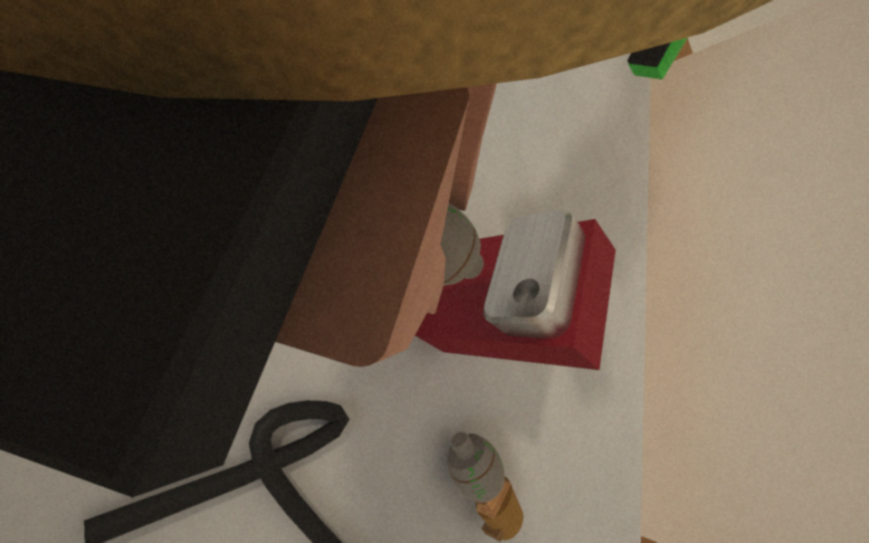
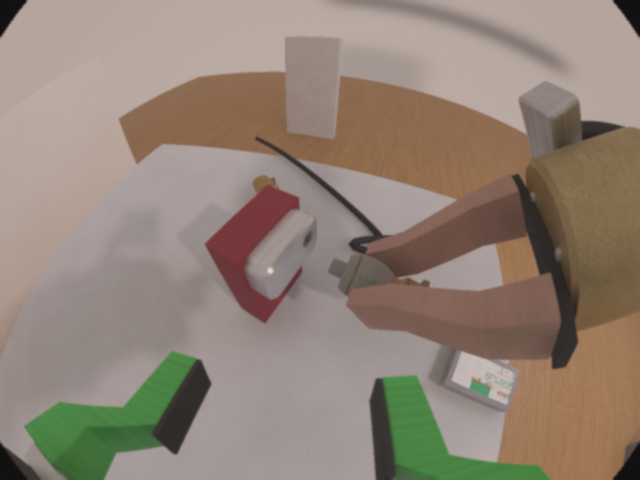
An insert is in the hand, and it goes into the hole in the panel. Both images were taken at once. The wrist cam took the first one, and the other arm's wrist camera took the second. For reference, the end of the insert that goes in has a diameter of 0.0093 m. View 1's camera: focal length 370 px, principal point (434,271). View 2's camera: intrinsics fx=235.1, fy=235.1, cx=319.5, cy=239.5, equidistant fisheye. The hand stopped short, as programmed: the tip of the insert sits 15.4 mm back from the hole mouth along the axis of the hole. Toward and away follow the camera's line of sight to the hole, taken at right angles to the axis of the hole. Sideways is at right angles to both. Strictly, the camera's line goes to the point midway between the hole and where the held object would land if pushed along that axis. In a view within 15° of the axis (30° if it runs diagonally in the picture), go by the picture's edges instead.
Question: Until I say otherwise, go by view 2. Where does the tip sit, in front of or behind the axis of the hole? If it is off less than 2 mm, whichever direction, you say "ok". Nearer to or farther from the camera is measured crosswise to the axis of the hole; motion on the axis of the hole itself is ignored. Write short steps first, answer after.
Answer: View 2: tip at (330,265), hole at (308,239)
View 1: tip at (474,267), hole at (525,291)
Let g be the gap along the axis, d the offset away from view 2's camera, and s the offset downward in view 2
s ≈ 7.5 mm
In view 2 it looks 17.3 mm out along the axis: 0.94 g + 0.33 d - 0.01 s = 17.3
In view 1 it looks 5.9 mm across the axis (down is positive): 0.95 d - 0.31 s = 5.9
Solving: g = 15.4 mm, d = 8.7 mm
=> Behind
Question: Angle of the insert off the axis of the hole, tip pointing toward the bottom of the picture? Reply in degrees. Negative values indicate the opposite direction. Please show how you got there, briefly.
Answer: Tip at (330,265)
20 mm back along its center line: (364,279)
If it were straight, that would be at (364,281)
The difference has a component of 1.3 px toward the top of the picture
At about 1.87 px/mm, that's 1.3 / 1.87 = 0.7 mm
Its rear end leans asin(0.7 / 20) = 2° that way, so its tip points toward the bottom of the picture
=> 2
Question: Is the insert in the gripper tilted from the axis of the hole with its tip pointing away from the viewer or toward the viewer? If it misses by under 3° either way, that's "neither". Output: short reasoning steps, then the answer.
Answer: If it were straight, the insert would be seen about 79° from end-on
It's seen about 85° from end-on
Its rear end leans 85 - 79 = 6° away from the viewer, so its tip points toward the viewer
=> Toward
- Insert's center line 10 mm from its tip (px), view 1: (453,254)
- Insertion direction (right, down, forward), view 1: [0.64, 0.49, 0.59]
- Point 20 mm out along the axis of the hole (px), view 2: (342,254)
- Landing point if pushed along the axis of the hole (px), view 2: (306,253)
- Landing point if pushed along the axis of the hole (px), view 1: (499,288)
